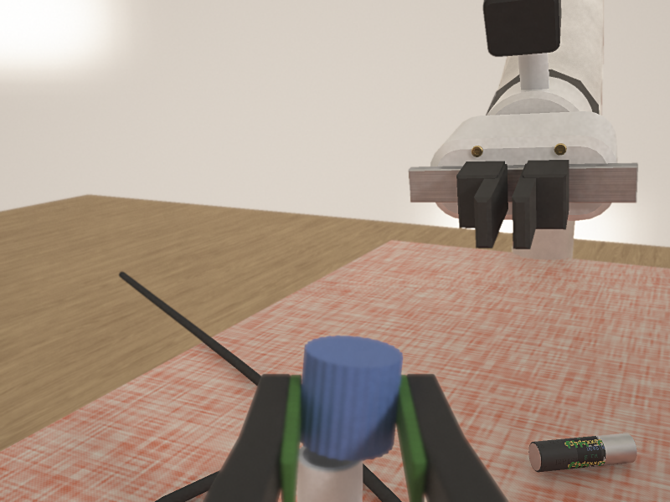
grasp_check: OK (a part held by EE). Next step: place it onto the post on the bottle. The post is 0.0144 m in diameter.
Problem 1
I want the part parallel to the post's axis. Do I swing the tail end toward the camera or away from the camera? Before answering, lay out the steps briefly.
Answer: If it were straight, the part would be seen about 62° from end-on
It's seen about 65° from end-on
Its tail end leans 65 - 62 = 3° away from the camera, so its leading end points toward the camera
So: Toward
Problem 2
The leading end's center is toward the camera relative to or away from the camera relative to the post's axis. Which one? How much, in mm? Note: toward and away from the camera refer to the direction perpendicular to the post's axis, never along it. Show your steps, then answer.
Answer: Leading end at (345, 438), post at (329, 453)
Gap along the axis ≈ 4.7 mm
Pushed straight on, it lands at (345, 457)
Its miss has a component of 4.1 px toward the camera
Scale that way ≈ 2.34 px/mm
Offset = 4.1 / 2.34 = 1.8 mm
So: Toward, 1.8 mm
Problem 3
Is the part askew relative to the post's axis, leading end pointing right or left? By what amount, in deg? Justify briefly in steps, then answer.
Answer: Leading end at (345, 438)
10 mm back along its center line: (349, 394)
If it were straight, that would be at (345, 395)
The difference has a component of 3.9 px right
At about 4.72 px/mm, that's 3.9 / 4.72 = 0.8 mm
Its tail end leans asin(0.8 / 10) = 5° that way, so its leading end points left
So: Left, 5 deg
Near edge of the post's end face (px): (329, 471)
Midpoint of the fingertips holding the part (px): (348, 394)
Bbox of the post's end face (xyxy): [296, 437, 362, 470]
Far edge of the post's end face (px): (330, 437)
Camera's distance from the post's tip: 16.4 cm
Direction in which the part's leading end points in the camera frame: [-0.08, 0.98, 0.18]
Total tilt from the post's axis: 6 deg
